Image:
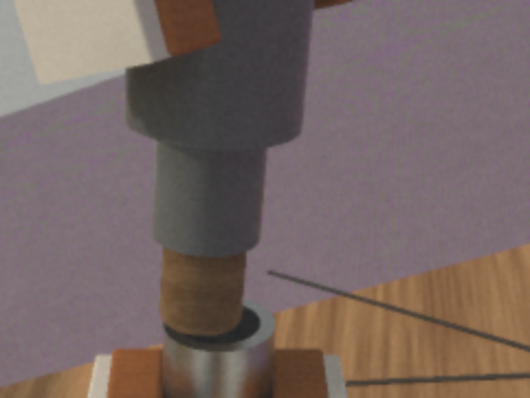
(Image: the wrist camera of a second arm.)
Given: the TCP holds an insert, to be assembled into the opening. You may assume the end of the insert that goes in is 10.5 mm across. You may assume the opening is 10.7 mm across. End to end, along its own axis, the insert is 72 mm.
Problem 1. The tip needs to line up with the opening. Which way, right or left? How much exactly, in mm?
right, 2.4 mm

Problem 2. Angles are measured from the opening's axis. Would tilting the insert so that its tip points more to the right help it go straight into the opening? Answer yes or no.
yes

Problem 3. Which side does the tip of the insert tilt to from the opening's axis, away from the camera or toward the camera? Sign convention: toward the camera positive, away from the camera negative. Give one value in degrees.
+3

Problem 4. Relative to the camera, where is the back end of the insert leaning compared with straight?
Away from the camera

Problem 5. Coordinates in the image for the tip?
(200, 316)

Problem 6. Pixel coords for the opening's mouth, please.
(218, 322)

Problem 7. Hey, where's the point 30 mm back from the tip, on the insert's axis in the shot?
(215, 89)

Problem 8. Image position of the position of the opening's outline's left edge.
(176, 321)

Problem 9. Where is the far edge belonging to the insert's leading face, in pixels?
(200, 299)

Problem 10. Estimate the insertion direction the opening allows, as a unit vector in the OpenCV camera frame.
[-0.01, 0.93, 0.37]

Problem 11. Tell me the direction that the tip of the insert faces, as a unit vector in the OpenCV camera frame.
[-0.06, 0.95, 0.32]

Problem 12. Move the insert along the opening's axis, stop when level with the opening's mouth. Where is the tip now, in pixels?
(200, 321)
